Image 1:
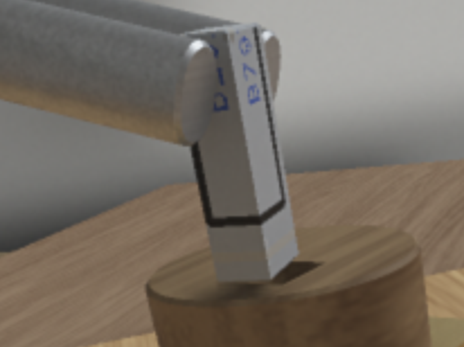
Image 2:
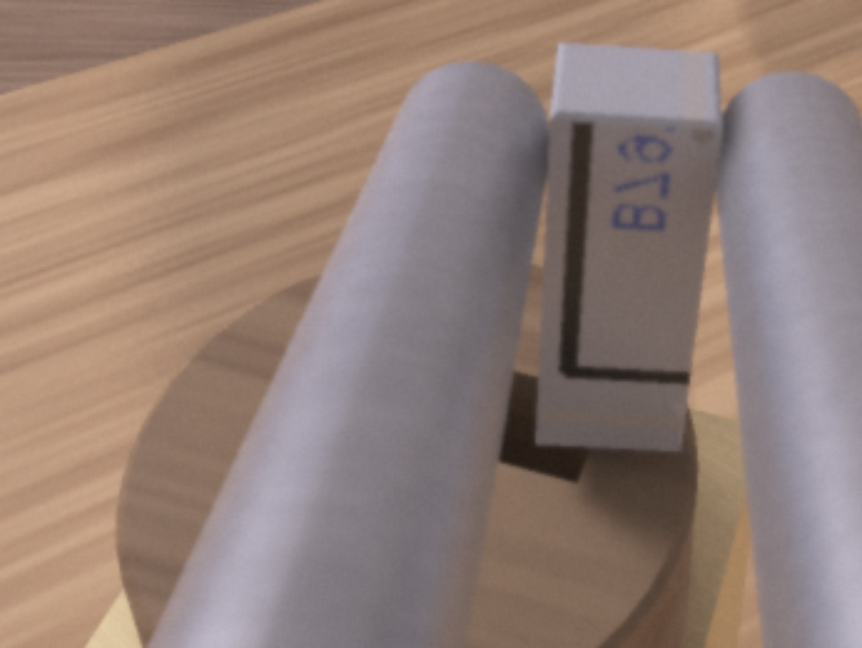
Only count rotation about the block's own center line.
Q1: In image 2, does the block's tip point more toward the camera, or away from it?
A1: away
